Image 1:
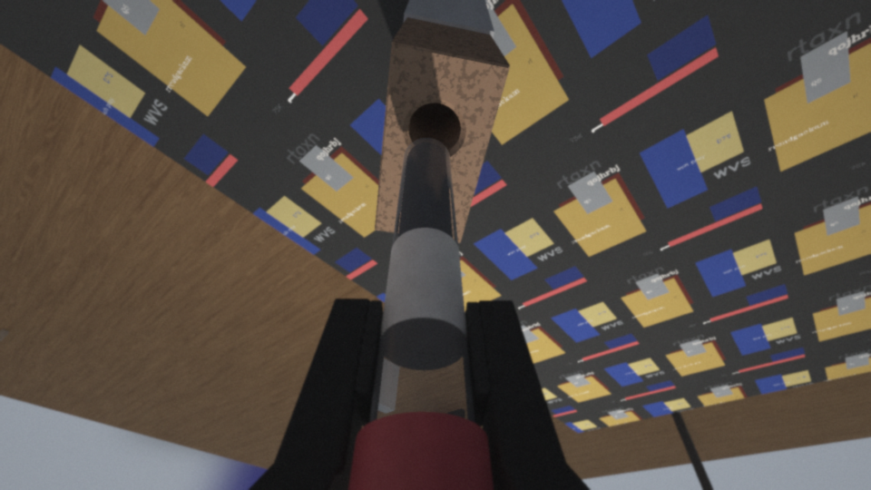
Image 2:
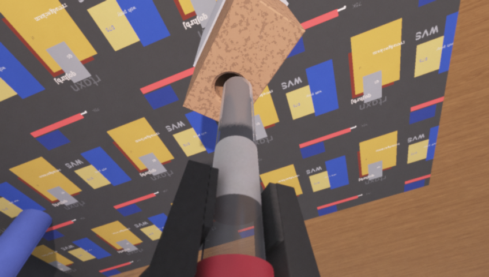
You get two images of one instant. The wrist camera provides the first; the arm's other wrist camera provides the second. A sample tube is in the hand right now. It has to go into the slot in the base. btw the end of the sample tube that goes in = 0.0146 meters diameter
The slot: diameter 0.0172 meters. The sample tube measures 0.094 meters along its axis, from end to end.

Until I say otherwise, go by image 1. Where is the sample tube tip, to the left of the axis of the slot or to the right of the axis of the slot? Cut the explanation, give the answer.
left
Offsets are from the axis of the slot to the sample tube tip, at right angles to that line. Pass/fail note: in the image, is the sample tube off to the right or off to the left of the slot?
Off to the left
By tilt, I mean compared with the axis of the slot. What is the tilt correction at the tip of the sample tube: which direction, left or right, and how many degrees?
Right, 1.7°
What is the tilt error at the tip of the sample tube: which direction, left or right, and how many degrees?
Left, 1.7°
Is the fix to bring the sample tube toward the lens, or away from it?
Toward the lens, 5.7 mm.
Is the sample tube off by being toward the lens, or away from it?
Away from the lens, 5.7 mm.
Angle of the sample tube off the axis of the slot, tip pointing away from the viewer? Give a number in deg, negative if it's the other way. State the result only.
-1.0
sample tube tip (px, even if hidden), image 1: (426, 158)
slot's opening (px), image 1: (434, 131)
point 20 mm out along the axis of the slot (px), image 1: (433, 158)
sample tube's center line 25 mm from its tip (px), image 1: (426, 201)
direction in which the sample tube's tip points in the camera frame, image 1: [-0.01, -0.63, 0.77]
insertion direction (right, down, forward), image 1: [0.02, -0.62, 0.79]
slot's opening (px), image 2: (230, 89)
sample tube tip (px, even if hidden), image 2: (237, 89)
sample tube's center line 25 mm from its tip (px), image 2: (236, 117)
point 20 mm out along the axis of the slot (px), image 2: (229, 110)
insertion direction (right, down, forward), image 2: [-0.03, -0.65, 0.76]
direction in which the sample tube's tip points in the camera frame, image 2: [-0.01, -0.63, 0.77]
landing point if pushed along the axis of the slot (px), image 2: (237, 81)
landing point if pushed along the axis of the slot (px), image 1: (427, 148)
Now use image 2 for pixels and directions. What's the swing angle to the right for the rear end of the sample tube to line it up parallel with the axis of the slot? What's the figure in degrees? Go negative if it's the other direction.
1.2
